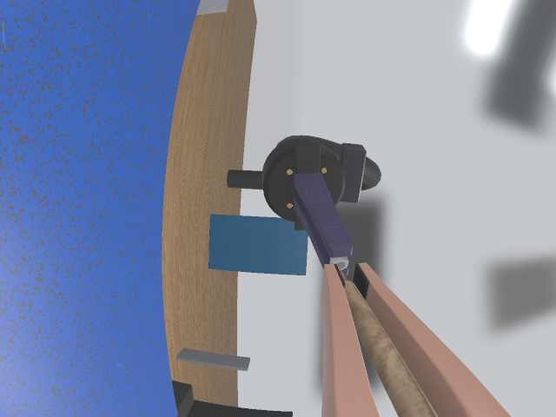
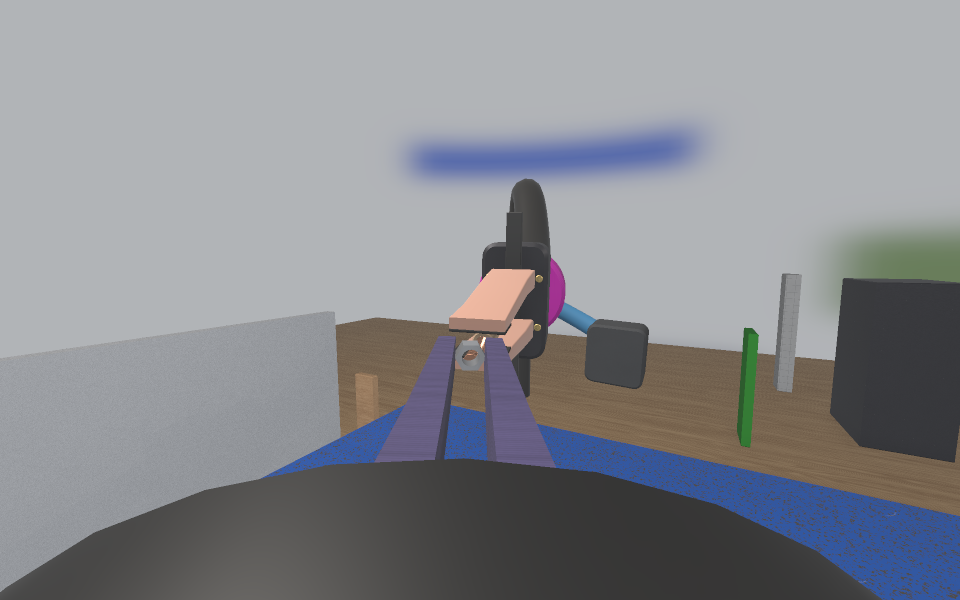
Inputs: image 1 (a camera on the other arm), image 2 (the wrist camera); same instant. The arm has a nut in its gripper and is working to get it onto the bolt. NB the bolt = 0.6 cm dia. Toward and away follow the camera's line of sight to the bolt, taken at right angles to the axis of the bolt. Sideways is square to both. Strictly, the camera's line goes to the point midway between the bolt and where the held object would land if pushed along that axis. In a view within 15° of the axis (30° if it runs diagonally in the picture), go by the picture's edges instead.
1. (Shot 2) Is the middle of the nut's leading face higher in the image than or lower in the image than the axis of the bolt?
higher
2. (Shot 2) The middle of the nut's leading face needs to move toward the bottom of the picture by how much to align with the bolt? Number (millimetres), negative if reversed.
4.6
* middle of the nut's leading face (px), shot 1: x=340, y=265
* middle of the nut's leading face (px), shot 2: x=469, y=352
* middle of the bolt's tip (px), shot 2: x=471, y=361
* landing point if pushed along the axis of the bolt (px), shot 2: x=471, y=349
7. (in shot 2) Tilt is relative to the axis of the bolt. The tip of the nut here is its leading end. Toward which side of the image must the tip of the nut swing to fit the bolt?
Right
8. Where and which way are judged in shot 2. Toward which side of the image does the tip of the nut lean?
Left
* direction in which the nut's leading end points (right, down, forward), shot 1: [0.09, 0.58, -0.81]
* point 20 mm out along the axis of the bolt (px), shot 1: x=325, y=253
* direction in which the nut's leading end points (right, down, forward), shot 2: [-0.14, -0.25, 0.96]
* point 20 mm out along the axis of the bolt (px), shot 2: x=456, y=384
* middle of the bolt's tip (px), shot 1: x=334, y=268
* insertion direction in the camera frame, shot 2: [0.22, -0.23, 0.95]
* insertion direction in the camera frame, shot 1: [0.08, 0.26, -0.96]
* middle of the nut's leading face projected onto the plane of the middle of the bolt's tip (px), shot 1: x=341, y=268
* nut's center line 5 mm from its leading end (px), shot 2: x=470, y=357
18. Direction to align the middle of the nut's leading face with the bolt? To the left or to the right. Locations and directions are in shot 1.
left
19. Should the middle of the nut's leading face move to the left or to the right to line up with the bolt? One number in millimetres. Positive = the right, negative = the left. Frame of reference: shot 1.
-3.9
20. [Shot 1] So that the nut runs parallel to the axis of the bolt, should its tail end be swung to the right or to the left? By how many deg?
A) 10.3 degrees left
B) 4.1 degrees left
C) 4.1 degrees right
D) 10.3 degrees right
A
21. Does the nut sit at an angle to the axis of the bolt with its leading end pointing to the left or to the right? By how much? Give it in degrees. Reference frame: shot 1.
left, 10.3 degrees
